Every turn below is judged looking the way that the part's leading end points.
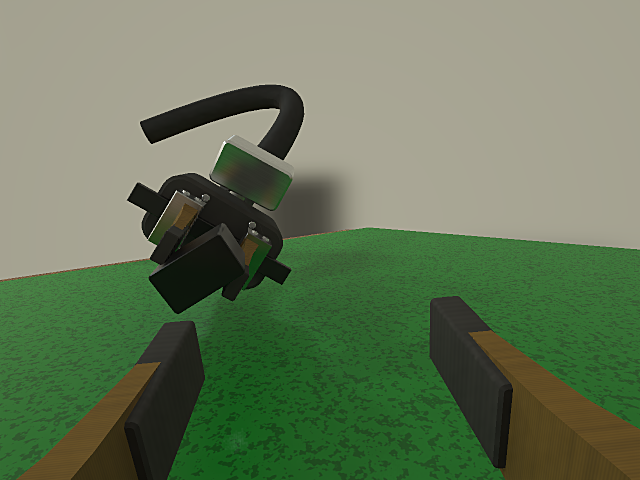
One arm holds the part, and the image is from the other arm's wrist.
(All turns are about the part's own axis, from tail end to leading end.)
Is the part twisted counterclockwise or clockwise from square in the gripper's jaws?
counterclockwise
